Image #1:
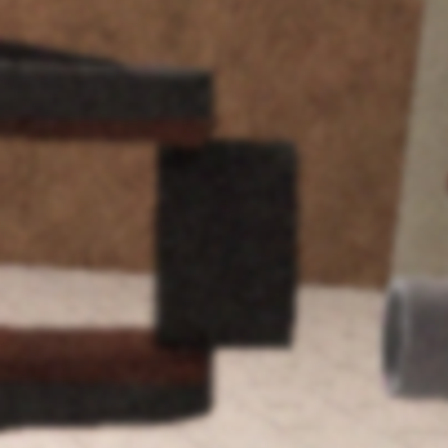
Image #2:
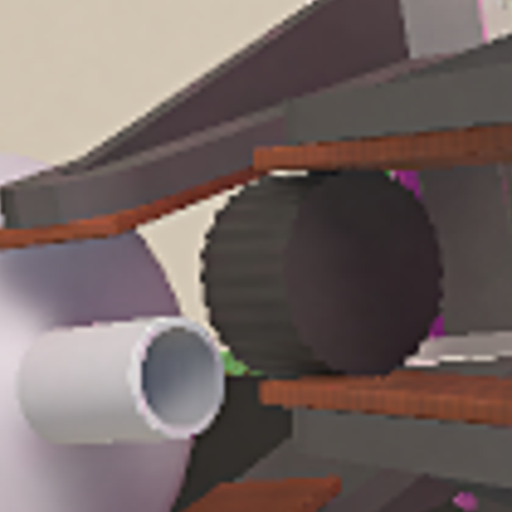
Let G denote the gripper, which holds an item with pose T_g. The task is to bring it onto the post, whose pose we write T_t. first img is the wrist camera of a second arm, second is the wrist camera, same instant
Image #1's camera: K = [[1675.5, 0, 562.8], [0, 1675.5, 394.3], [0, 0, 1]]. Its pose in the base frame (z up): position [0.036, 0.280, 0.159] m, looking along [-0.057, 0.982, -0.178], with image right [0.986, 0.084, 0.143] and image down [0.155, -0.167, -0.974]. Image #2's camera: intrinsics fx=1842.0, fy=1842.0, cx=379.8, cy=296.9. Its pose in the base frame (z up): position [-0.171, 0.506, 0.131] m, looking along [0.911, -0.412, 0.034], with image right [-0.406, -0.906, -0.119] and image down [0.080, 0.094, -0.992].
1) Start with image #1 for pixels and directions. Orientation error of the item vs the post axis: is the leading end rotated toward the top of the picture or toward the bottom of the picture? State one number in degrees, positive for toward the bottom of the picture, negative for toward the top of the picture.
-3
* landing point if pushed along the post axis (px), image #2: [205, 286]
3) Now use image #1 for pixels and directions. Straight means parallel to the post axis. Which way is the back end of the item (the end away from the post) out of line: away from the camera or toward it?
Away from the camera
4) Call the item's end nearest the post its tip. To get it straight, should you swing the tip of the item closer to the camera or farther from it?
farther
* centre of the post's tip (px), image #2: [180, 377]
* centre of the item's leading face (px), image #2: [281, 276]
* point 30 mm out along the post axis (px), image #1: [86, 317]
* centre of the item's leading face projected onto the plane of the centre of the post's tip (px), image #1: [410, 256]
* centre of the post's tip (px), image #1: [392, 337]
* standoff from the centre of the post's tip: 11.6 mm
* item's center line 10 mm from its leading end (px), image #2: [346, 273]
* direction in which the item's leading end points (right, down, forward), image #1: [0.98, 0.02, 0.22]
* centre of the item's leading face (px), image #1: [293, 246]
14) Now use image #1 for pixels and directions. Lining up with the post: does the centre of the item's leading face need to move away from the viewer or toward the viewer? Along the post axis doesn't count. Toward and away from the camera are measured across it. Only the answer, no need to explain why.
away
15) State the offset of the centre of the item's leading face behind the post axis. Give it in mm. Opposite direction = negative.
-5.8
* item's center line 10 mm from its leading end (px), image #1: [186, 242]
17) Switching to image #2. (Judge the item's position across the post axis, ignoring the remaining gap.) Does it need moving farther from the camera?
No.
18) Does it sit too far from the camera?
Yes.
